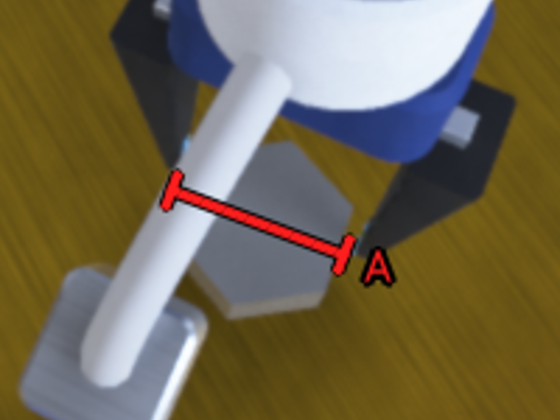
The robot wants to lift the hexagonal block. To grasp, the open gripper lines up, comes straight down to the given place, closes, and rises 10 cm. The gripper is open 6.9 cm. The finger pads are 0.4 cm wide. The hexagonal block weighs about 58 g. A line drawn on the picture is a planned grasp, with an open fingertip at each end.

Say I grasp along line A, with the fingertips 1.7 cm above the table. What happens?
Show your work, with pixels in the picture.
Open fingertips: [171, 190] and [343, 254]
Way in: clear.
The fingers overlap it by 0.4 cm from their tips.
Width at the pads: 5.9 cm
Once gripped, the pads press on it head-on.
Weight: about 58 g
Center of mass: [260, 228], 0.1 cm horizontally from the middle of where it's gripped
The pads can hold that.
Answer: It's held firmly, and lifts cleanly.
